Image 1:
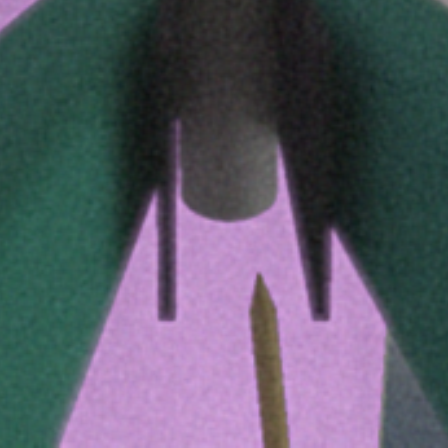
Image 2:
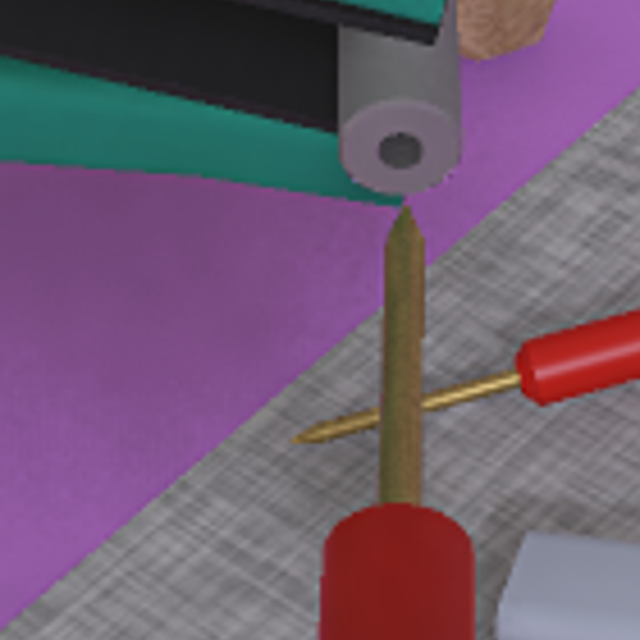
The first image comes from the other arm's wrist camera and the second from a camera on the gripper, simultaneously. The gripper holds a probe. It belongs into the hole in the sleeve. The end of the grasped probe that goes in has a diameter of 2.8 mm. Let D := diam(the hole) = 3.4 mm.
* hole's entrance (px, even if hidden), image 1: (228, 195)
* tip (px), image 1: (259, 274)
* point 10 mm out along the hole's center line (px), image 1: (230, 282)
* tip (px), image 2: (405, 206)
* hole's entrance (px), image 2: (400, 151)
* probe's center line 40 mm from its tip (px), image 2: (396, 628)
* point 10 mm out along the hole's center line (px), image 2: (402, 246)
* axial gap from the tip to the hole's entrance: 8.9 mm
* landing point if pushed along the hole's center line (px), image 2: (403, 121)
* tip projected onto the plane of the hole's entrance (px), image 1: (258, 195)

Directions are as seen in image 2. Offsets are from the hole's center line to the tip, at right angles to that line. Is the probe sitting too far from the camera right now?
No

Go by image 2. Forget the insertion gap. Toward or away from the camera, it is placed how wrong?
Too much toward the camera

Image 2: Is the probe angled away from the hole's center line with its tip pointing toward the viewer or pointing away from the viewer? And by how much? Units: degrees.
away, 5°

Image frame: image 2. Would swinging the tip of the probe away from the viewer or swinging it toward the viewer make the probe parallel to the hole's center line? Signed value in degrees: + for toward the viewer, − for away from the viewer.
5

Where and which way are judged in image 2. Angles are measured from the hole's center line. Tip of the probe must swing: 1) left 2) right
1

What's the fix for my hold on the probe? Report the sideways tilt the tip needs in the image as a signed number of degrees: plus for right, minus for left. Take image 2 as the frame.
-2°

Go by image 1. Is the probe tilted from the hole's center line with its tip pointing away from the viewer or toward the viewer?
away
